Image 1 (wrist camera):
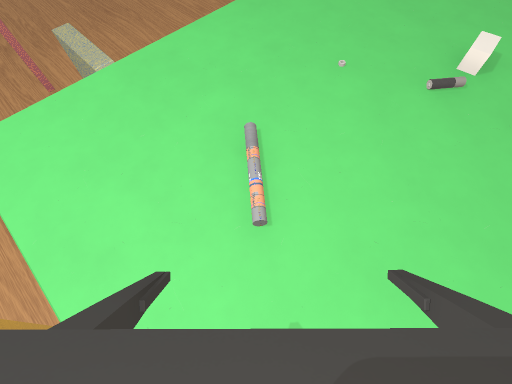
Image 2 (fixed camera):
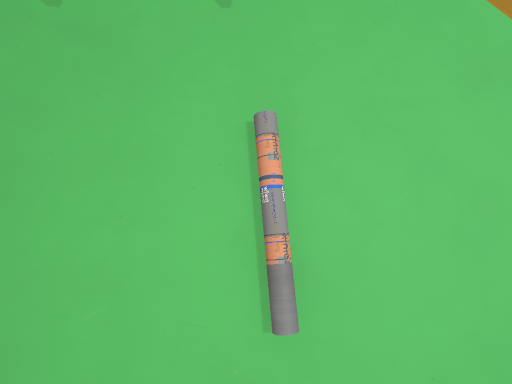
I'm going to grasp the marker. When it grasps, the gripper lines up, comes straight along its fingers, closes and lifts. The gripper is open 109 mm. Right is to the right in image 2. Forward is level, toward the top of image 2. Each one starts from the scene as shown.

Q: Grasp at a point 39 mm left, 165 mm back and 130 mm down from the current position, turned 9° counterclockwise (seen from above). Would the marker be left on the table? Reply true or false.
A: true

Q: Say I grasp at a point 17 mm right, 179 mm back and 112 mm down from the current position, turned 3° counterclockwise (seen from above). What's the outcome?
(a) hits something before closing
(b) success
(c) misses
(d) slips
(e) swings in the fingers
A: c

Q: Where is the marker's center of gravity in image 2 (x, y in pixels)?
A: (274, 216)

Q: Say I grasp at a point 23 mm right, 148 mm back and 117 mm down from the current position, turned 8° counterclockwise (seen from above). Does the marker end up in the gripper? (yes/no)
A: no

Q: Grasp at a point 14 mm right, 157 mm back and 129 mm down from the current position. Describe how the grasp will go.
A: It's held firmly, and lifts cleanly.

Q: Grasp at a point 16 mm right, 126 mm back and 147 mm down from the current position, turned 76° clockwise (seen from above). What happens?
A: A finger hits the table on the way in.

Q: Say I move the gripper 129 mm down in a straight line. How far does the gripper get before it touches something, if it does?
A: All the way

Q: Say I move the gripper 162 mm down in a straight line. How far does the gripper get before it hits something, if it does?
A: About 139 mm
